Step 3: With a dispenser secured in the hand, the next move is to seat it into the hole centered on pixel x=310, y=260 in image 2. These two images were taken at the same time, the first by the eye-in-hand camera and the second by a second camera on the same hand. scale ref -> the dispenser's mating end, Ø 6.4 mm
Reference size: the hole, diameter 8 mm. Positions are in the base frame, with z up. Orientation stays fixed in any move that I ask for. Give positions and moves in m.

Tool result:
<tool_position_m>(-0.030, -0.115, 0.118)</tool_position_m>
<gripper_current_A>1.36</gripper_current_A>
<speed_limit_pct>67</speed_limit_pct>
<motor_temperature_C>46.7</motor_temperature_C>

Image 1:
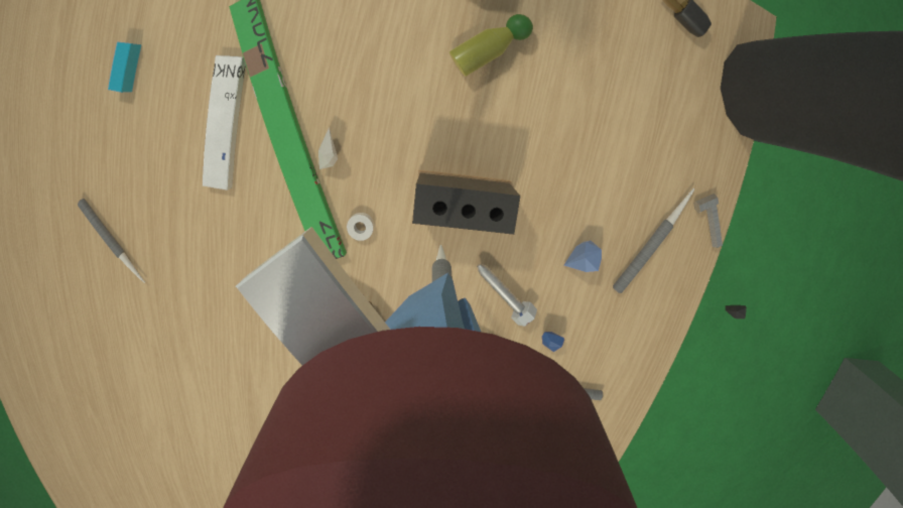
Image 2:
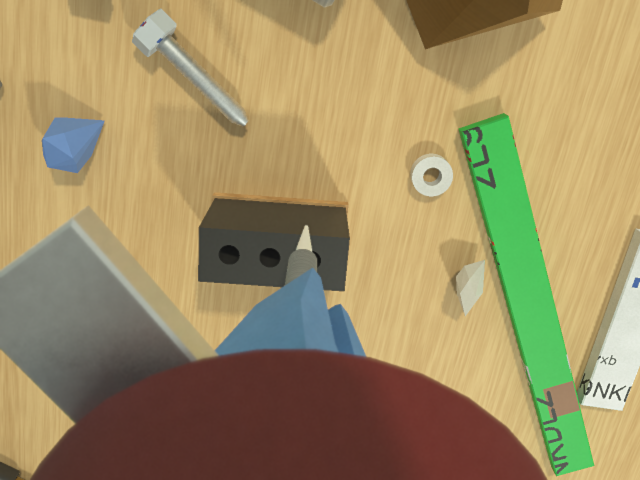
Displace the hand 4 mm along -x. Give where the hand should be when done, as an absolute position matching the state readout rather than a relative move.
(-0.034, -0.115, 0.118)
